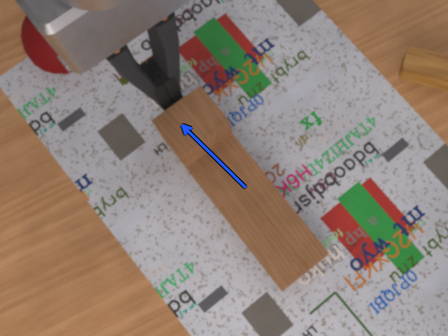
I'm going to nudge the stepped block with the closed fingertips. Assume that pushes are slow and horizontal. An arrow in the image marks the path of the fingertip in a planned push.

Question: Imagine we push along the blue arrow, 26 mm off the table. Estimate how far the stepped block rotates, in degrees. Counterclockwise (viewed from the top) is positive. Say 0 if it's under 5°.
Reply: 0
